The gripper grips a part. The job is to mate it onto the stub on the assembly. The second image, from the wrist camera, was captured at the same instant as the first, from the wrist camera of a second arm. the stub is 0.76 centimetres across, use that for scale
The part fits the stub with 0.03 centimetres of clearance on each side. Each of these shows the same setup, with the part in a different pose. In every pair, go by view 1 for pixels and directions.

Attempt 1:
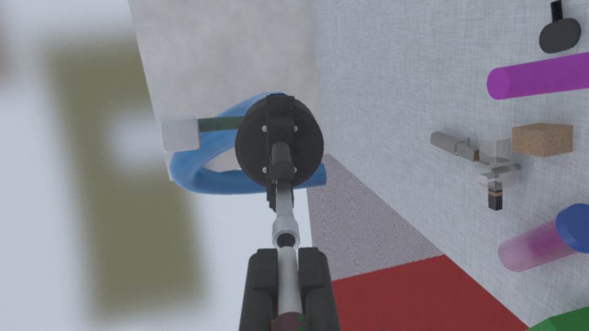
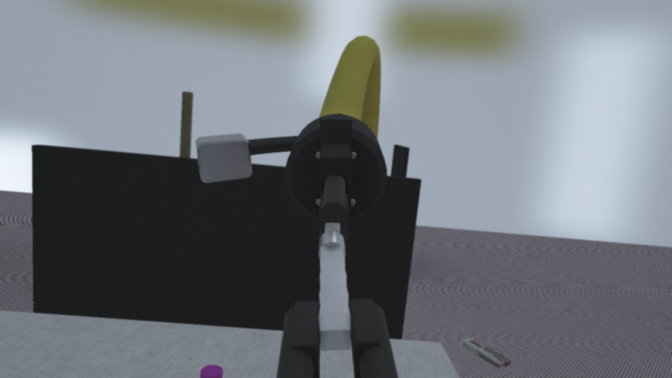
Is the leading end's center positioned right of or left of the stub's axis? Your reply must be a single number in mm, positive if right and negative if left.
0.0

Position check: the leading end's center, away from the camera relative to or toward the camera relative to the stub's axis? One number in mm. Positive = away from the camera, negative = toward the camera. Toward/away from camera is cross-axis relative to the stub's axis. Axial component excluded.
0.0

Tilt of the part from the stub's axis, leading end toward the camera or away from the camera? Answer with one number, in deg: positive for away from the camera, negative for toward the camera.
-2

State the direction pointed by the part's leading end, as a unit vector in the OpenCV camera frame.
[0.05, 0.31, -0.95]

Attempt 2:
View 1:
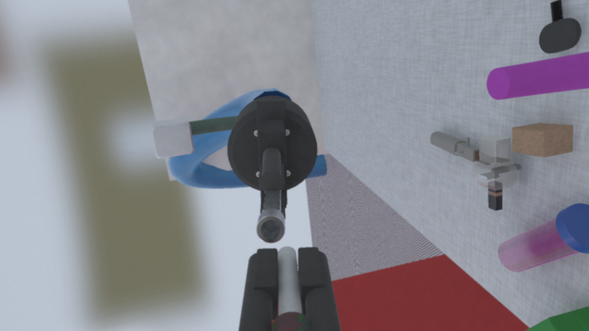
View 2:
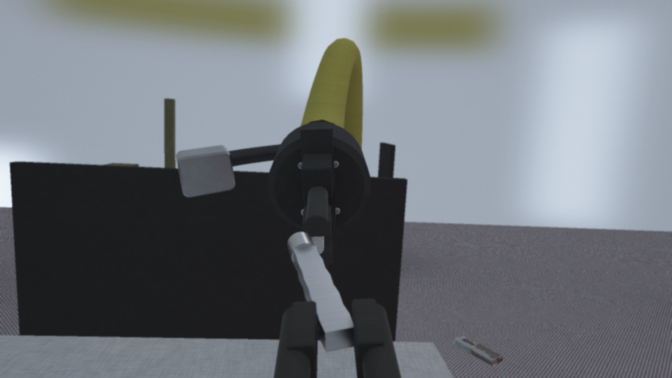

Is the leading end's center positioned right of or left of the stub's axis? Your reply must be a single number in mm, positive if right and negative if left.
-6.4

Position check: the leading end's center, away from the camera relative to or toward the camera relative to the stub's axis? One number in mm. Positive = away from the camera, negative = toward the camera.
-7.3

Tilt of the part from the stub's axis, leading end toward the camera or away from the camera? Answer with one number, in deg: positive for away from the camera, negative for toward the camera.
-13

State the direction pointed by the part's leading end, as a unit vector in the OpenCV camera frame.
[0.04, 0.12, -0.99]
